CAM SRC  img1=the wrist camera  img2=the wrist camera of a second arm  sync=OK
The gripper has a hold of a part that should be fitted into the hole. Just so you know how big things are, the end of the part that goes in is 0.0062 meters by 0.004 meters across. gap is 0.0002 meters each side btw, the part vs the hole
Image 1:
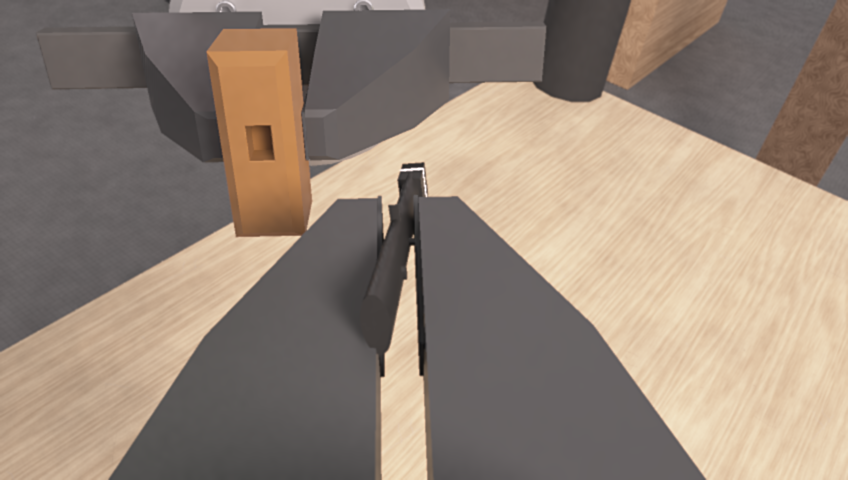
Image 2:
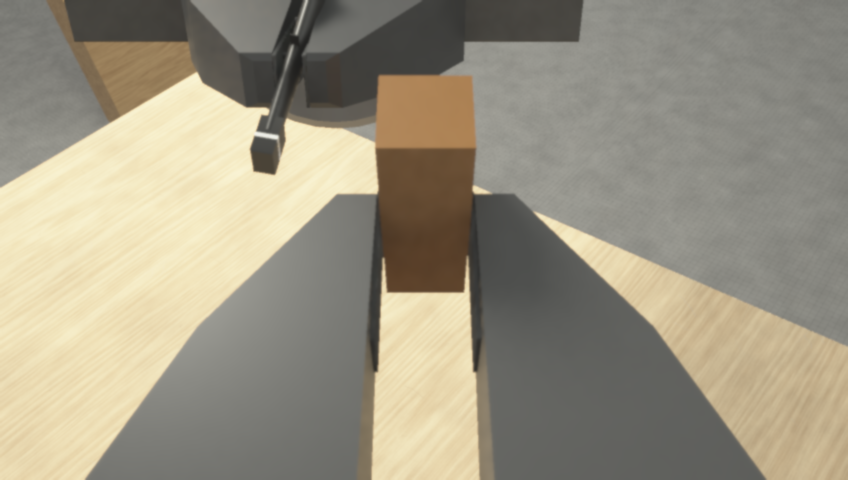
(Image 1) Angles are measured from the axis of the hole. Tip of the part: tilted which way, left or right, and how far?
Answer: 8° to the right
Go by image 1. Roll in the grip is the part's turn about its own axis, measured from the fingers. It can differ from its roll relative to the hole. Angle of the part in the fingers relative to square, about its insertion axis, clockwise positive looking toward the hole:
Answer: -6°
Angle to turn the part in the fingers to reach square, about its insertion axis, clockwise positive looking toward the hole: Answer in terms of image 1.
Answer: +6°
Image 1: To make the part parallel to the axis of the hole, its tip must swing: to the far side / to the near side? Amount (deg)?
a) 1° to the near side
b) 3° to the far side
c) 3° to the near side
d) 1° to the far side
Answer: c
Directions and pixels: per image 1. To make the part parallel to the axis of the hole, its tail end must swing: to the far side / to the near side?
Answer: far side
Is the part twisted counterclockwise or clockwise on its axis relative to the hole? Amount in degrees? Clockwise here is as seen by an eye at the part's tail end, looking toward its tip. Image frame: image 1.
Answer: counterclockwise, 6°
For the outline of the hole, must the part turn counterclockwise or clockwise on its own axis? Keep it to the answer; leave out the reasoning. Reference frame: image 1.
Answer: clockwise
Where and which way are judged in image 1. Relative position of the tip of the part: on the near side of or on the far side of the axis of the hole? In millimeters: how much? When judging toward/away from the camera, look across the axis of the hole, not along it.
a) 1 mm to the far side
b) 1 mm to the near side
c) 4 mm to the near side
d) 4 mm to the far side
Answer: a
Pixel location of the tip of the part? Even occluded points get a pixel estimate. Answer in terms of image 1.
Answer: (415, 178)
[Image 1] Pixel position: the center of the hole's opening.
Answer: (259, 143)
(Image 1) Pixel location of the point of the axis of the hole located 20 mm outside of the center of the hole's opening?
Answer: (239, 197)
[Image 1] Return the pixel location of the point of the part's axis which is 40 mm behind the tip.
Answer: (384, 294)
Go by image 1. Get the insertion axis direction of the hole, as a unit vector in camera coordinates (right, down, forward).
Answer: [-0.04, -0.51, 0.86]
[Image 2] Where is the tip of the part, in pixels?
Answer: (262, 163)
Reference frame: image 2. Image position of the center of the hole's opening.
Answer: (421, 142)
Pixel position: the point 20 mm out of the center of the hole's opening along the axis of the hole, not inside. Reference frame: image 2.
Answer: (422, 60)
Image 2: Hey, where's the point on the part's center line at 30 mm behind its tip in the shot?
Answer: (301, 40)
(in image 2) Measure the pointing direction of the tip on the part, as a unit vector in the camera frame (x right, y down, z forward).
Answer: [-0.13, 0.84, -0.53]
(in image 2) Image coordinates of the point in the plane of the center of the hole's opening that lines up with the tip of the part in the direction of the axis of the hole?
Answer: (261, 169)
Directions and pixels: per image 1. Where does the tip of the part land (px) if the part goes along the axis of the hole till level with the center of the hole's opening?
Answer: (415, 174)
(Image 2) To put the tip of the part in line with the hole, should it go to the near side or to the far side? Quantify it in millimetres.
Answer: near side, 11 mm
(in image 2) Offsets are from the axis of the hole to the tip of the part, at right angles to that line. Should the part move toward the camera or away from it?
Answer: toward
